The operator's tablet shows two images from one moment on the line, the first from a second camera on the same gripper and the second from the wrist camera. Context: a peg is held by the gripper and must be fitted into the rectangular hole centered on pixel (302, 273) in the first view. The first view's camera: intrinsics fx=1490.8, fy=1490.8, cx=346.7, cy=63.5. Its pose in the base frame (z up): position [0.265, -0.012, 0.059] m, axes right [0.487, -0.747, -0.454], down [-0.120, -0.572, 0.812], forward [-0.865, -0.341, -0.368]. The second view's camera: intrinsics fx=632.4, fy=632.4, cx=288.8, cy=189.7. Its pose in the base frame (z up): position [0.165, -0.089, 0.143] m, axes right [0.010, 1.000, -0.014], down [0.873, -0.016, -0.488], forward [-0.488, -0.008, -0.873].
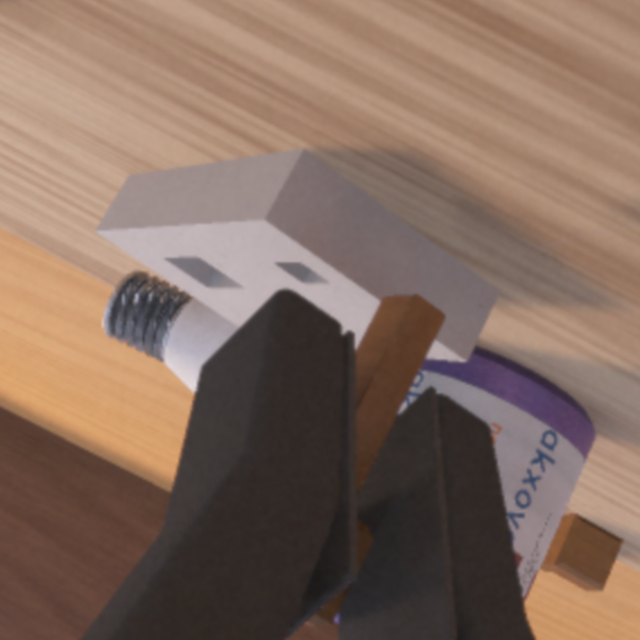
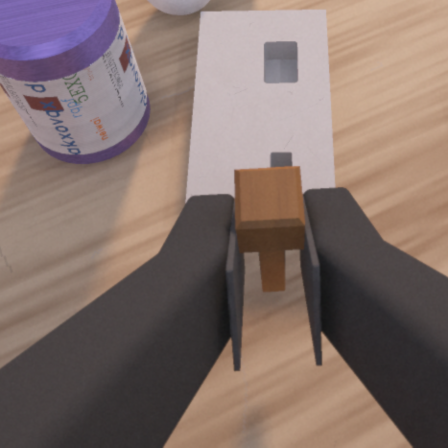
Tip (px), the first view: (415,304)
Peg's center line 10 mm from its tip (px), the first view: (377,378)
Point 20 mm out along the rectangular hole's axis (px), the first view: (230,405)
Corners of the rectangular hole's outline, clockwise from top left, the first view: (272,262), (301,262), (332,283), (302,283)
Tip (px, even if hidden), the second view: (273,274)
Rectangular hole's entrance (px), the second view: (281,166)
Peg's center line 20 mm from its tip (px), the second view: (270,236)
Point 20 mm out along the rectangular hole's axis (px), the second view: (278,118)
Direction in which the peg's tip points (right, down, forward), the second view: [0.00, 0.48, 0.88]
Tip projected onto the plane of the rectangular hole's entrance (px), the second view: (273,279)
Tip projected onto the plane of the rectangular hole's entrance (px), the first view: (427,281)

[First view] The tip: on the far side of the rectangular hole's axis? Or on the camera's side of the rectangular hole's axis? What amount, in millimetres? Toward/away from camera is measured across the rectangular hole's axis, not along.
26 mm to the camera's side

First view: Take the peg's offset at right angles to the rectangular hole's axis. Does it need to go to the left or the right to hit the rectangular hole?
left

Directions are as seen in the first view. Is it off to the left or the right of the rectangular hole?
right

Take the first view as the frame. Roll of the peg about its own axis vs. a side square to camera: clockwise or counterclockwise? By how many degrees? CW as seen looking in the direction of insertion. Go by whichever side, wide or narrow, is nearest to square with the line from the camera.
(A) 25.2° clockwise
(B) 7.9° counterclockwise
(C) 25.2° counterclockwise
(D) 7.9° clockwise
A

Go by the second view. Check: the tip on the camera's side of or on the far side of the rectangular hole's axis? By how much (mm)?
29 mm to the camera's side

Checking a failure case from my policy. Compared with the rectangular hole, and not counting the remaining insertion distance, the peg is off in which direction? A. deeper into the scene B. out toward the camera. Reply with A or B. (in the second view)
B
